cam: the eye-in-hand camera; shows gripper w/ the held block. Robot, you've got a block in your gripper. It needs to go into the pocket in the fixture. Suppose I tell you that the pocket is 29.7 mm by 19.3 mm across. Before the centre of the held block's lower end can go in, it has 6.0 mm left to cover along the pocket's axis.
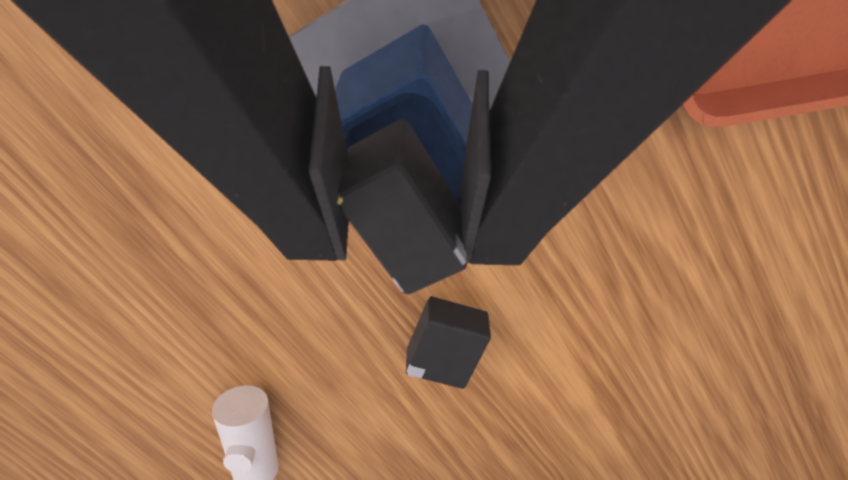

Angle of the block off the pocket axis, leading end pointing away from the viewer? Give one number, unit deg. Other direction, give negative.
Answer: -0.4
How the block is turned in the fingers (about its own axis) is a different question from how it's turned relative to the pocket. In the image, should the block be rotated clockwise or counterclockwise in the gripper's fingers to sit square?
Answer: clockwise
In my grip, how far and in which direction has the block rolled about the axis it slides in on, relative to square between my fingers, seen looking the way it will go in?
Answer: 31.4° counterclockwise
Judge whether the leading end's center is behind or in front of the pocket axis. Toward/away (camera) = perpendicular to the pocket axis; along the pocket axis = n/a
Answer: in front
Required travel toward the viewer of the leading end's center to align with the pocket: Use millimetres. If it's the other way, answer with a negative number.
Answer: -2
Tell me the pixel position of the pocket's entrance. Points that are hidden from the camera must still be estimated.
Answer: (414, 177)
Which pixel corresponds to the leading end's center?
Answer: (407, 180)
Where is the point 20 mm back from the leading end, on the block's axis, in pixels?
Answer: (402, 235)
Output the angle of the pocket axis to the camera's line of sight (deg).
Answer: 26.9 degrees
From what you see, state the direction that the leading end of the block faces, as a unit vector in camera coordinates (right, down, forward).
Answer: [0.02, -0.54, 0.84]
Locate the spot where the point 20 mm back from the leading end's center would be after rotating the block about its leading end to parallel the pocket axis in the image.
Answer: (403, 234)
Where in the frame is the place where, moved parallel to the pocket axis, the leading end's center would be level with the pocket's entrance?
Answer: (408, 167)
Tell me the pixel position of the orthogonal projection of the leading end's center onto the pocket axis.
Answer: (413, 191)
